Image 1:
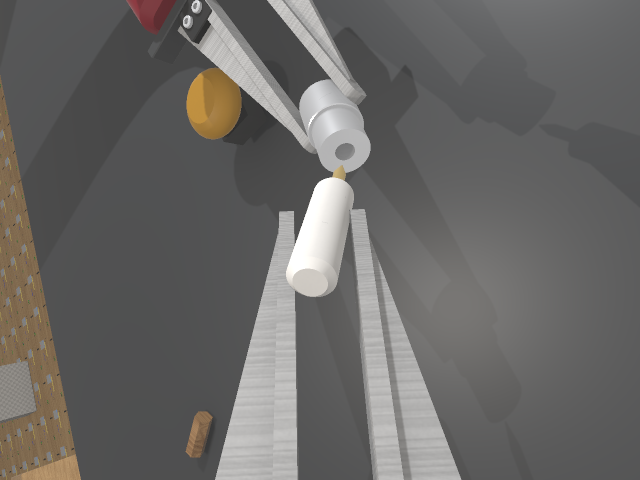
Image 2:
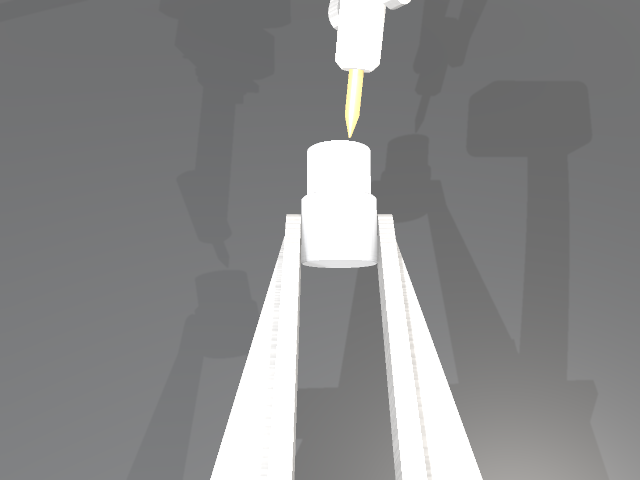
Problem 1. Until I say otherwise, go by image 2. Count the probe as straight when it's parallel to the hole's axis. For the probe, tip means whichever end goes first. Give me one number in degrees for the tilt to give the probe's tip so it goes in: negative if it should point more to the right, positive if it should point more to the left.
-6°

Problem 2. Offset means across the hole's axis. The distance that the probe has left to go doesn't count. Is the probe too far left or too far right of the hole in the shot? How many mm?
Right, 3.3 mm

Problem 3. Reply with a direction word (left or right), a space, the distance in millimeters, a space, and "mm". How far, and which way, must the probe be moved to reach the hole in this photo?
left 3.3 mm

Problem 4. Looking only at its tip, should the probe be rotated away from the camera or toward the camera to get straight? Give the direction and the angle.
Toward the camera, 22°

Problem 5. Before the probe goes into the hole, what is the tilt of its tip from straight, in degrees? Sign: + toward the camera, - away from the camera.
-22°

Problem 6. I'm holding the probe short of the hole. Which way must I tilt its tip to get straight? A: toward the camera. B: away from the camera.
A
